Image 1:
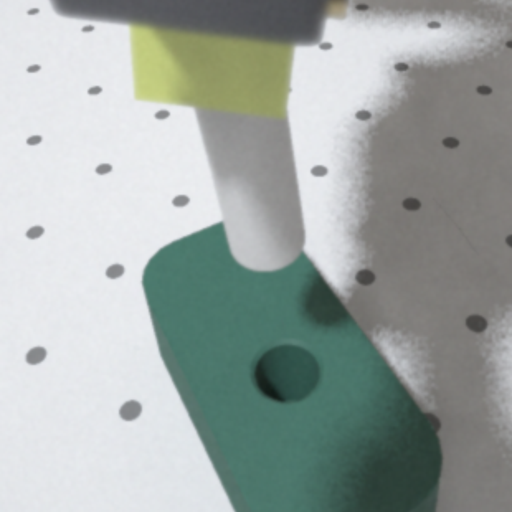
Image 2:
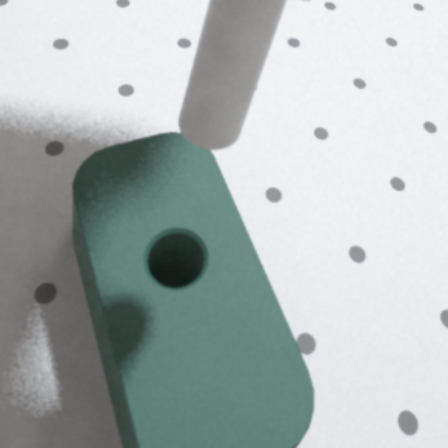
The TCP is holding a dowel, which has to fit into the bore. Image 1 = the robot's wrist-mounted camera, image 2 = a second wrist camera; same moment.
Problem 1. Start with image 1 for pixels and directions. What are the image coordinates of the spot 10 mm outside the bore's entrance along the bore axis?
(284, 341)

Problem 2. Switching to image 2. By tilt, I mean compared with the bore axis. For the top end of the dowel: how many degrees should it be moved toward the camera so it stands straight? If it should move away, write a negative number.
+6°

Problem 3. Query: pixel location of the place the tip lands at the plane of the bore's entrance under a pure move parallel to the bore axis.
(183, 237)

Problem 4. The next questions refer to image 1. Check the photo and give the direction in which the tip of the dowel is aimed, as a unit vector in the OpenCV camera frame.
[0.12, 0.71, 0.69]

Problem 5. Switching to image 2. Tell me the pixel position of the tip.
(208, 129)

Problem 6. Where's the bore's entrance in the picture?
(176, 257)

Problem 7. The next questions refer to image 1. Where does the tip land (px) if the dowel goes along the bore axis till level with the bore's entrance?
(283, 392)

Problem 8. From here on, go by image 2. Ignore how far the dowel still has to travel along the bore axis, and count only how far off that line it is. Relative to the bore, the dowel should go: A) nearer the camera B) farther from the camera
A

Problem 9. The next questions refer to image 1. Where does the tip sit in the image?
(268, 243)

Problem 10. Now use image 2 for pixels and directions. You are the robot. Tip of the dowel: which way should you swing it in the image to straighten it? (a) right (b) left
a

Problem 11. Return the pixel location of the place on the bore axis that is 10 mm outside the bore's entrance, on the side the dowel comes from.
(181, 237)

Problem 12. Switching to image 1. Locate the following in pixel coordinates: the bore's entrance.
(286, 369)

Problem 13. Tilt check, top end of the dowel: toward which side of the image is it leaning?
Left
